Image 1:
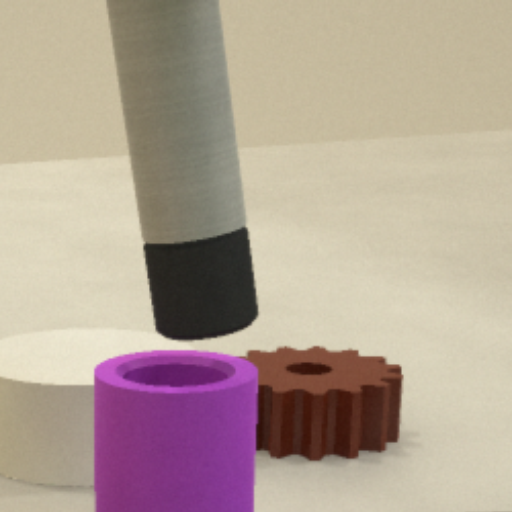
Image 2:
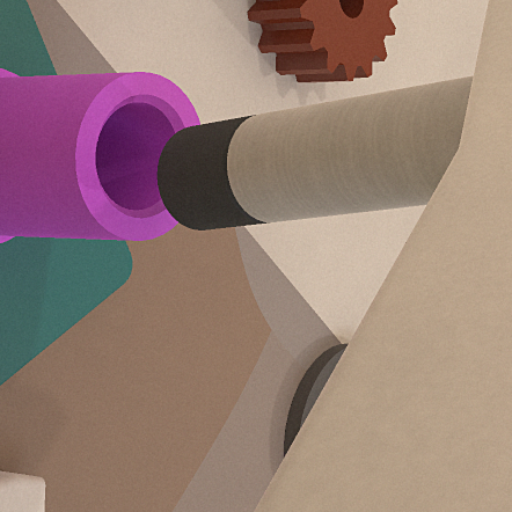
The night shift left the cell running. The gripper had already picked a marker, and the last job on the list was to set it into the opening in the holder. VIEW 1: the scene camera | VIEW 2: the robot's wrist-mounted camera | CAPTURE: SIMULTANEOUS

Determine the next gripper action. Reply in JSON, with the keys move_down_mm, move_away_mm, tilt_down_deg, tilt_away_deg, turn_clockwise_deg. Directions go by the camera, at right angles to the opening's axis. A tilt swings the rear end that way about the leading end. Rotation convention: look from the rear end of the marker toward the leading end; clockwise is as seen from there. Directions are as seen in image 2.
{"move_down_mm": -3.2, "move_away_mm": -3.4, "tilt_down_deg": 6, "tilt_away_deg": 6, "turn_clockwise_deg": 0}
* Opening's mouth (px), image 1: (175, 370)
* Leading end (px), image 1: (207, 327)
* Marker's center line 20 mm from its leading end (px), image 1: (188, 192)
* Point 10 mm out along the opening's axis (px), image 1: (176, 304)
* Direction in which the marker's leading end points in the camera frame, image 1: [0.19, 0.93, 0.32]
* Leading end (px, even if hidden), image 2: (195, 178)
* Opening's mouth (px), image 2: (144, 156)
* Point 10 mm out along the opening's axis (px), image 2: (199, 155)
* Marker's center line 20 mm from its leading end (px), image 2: (299, 163)
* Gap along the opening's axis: 6.4 mm
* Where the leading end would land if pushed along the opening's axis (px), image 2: (161, 178)
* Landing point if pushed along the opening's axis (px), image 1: (206, 369)
